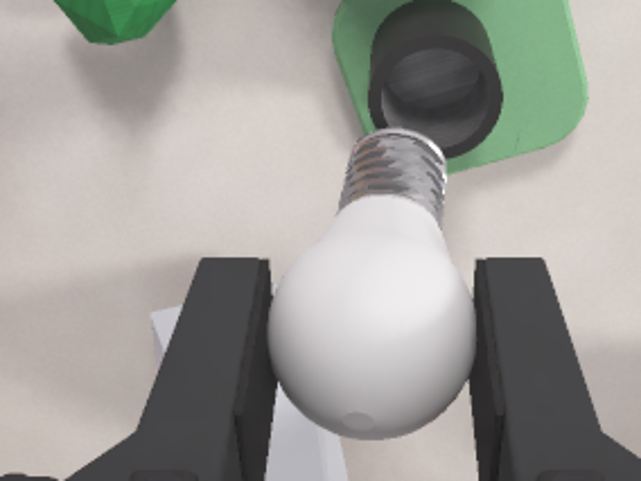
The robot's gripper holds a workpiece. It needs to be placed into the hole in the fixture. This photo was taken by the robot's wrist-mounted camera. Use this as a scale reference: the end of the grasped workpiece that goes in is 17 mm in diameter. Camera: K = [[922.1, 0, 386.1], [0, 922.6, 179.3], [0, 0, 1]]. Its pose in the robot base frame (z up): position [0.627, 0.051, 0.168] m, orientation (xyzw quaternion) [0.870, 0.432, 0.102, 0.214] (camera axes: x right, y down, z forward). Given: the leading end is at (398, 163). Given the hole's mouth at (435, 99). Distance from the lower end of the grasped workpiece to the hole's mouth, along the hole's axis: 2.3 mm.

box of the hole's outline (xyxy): [381, 48, 488, 148]
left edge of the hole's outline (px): (381, 102)
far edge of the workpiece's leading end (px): (401, 196)
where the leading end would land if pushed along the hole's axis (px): (398, 157)
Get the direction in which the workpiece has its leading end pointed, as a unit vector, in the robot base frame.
[-0.15, 0.24, -0.96]
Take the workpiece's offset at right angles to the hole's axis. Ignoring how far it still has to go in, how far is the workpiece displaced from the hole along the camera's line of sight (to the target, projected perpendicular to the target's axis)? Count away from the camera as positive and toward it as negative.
+10.2 mm
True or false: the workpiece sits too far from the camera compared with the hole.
True
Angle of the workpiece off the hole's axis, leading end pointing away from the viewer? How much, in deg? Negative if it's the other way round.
-15
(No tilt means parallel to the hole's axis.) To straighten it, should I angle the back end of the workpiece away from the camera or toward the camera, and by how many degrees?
Toward the camera, 15 degrees
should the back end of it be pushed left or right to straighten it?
right
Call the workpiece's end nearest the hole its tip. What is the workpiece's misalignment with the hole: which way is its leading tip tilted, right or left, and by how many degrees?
Right, 7 degrees
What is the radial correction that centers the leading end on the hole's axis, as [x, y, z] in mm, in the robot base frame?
[-4.8, 11.3, 0.0]
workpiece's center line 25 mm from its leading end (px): (381, 274)
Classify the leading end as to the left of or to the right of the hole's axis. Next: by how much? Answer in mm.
left, 6.7 mm
